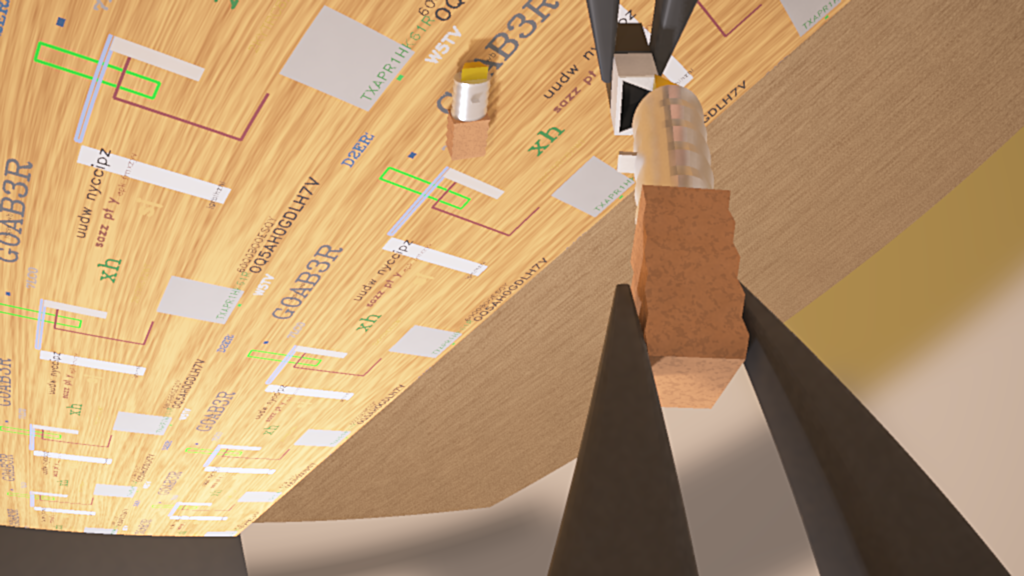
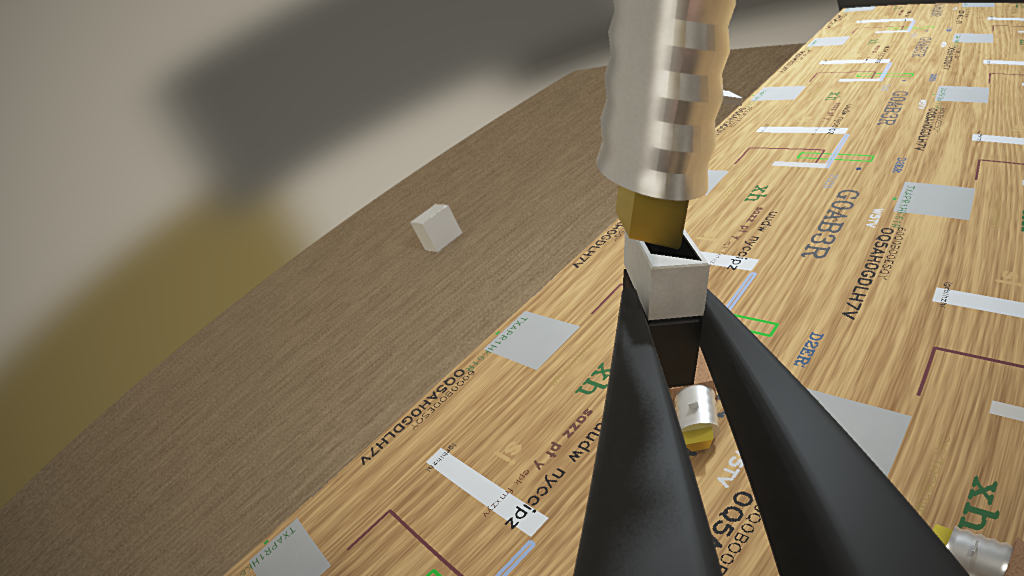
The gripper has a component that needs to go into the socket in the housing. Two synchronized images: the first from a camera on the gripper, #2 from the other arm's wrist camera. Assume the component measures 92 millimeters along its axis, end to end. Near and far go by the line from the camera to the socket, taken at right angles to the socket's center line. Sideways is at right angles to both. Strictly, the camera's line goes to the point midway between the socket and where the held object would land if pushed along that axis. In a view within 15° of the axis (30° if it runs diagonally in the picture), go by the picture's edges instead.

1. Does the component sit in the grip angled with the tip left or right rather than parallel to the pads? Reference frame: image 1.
Right
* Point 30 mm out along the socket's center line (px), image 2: (670, 105)

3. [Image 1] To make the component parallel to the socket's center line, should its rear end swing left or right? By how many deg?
Right, 6°

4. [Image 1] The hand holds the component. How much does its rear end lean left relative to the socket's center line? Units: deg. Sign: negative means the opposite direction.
+6

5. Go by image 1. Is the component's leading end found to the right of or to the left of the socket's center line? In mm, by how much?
Right, 10 mm

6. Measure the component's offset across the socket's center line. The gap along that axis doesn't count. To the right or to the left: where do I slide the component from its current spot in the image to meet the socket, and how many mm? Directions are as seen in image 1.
To the left, 10 mm
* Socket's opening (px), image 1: (635, 107)
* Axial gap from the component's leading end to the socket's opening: 8 mm
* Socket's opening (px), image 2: (664, 238)

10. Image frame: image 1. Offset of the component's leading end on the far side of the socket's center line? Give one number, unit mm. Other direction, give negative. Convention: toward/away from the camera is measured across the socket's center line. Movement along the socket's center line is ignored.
-7

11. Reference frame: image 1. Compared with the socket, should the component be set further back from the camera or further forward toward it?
Further back
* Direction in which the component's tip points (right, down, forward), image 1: [0.10, -0.85, 0.51]
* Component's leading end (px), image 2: (643, 226)
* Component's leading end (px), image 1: (665, 100)
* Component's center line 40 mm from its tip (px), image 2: (669, 23)
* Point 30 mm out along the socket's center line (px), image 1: (649, 173)
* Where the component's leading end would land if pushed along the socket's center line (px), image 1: (661, 85)
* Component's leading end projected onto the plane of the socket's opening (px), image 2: (641, 259)
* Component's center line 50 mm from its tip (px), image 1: (677, 229)
